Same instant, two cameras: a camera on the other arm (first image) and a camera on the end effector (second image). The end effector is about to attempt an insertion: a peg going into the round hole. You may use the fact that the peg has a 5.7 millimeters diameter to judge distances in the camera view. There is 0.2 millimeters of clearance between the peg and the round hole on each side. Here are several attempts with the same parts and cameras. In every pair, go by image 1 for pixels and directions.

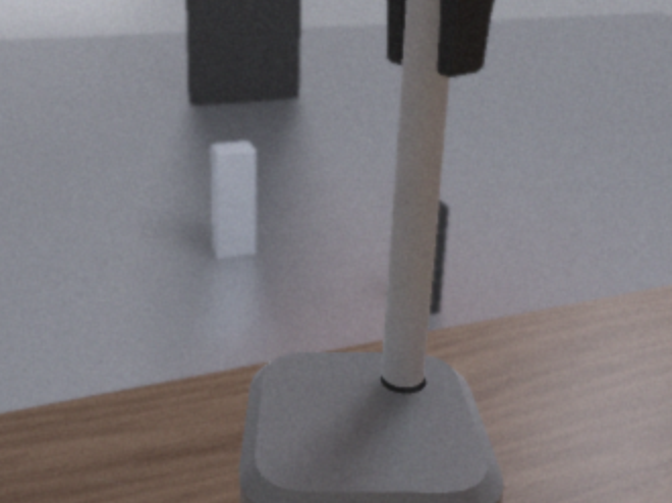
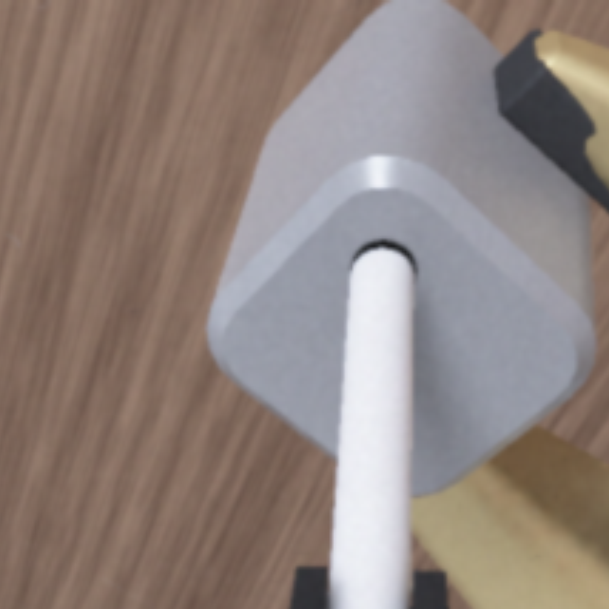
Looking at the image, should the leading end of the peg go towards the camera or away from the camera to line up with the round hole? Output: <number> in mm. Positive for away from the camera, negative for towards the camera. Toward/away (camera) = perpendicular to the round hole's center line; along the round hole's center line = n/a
0.0
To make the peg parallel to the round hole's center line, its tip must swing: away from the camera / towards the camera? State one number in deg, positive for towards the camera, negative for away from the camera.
4
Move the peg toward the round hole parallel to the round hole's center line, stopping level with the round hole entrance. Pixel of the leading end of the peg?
(402, 380)

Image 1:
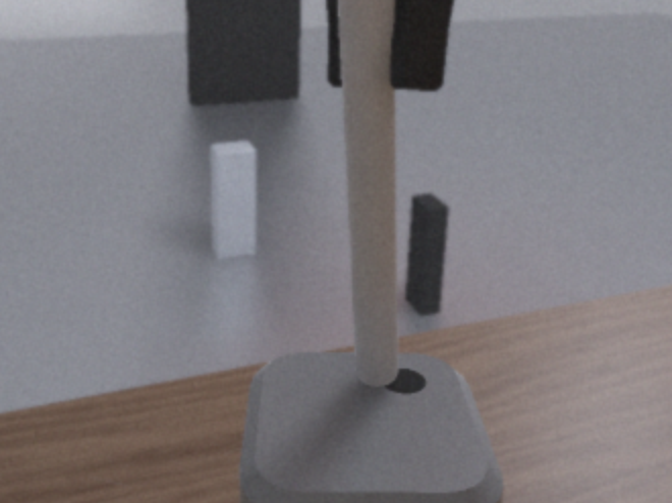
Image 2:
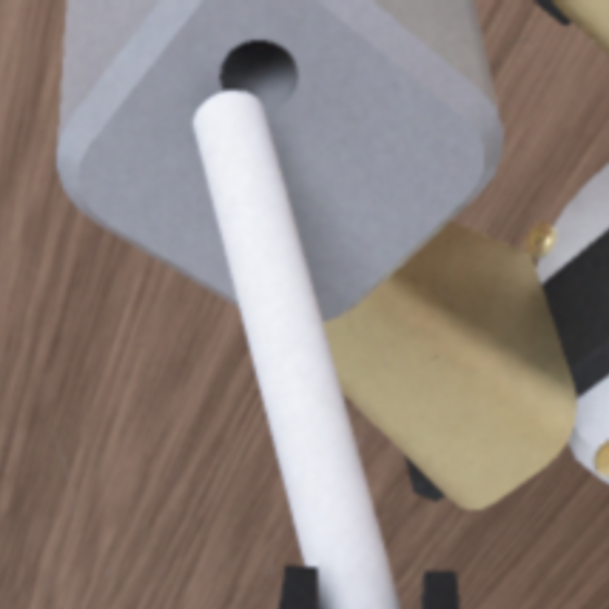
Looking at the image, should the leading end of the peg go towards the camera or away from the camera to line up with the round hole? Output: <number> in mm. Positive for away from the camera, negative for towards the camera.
0.0
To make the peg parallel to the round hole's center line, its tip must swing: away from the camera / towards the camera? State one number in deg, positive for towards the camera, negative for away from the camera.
17
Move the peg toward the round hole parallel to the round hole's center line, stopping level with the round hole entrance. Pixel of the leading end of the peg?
(376, 378)

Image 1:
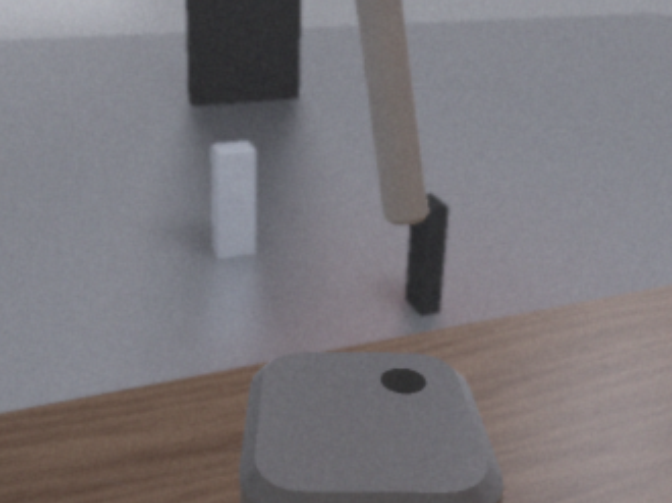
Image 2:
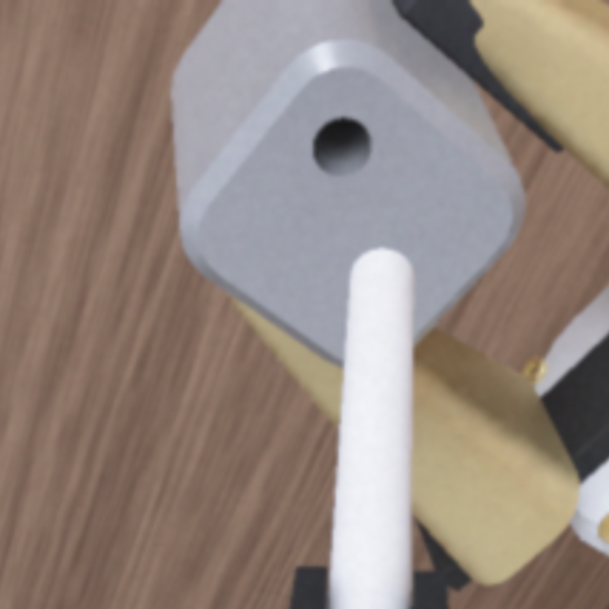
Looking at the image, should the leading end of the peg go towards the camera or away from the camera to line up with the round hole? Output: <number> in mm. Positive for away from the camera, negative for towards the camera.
1.8
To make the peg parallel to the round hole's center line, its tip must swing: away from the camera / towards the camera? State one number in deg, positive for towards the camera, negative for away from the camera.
-4
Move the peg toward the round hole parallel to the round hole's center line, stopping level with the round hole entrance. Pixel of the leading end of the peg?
(400, 387)

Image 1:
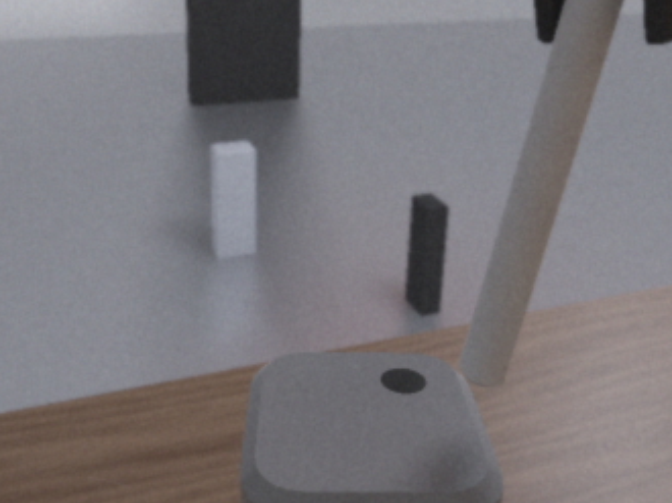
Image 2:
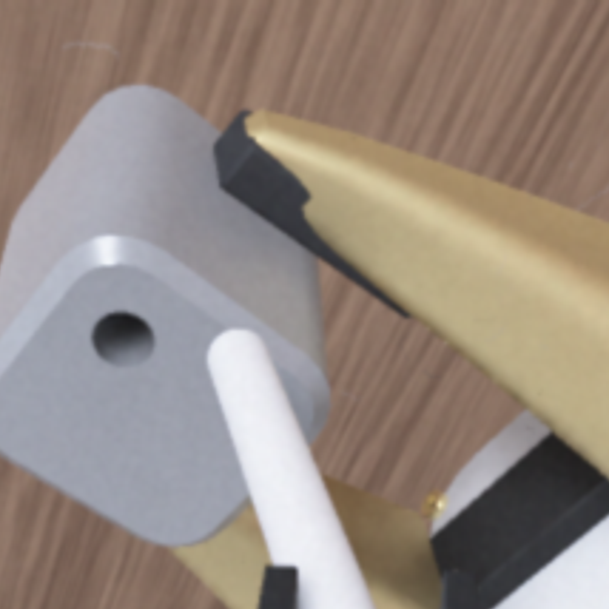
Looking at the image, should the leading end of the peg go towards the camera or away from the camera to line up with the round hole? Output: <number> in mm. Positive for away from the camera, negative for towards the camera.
5.8
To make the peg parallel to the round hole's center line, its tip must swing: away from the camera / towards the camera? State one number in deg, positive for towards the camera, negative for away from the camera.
1
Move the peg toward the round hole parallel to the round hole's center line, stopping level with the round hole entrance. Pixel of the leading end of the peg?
(477, 415)
